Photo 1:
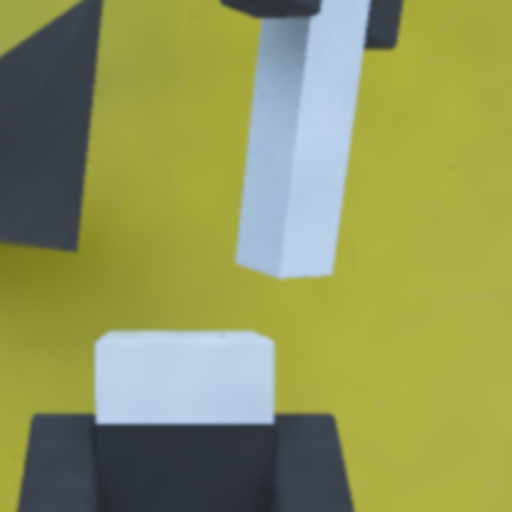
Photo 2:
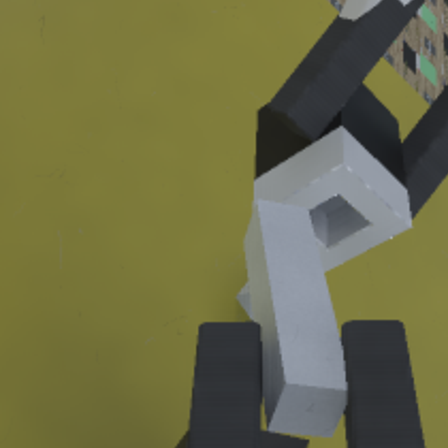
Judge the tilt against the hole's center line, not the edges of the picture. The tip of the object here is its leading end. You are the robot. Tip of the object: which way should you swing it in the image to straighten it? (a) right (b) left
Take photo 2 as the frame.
a
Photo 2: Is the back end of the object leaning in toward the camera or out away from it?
toward
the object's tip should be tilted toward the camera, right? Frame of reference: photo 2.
yes
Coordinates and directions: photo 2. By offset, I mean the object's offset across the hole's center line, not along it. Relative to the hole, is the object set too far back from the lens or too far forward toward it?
Too far forward toward the lens, 10.8 mm.
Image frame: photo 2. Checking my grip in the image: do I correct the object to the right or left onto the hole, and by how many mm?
Right, 12.4 mm
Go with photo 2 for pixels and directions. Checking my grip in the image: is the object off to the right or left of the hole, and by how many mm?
Left, 12.4 mm
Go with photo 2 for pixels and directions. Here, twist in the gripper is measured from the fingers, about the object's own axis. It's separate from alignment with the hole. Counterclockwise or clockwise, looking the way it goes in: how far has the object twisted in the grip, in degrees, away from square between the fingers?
clockwise, 16 degrees
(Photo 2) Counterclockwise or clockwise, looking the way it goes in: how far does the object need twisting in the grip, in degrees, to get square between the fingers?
counterclockwise, 16 degrees
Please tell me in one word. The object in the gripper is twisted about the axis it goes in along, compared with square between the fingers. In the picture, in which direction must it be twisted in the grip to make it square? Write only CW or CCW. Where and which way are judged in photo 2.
CCW
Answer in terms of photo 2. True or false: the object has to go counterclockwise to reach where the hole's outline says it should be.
False.
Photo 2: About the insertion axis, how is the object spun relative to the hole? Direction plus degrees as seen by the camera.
CCW 33°
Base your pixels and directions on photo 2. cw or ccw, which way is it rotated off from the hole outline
ccw
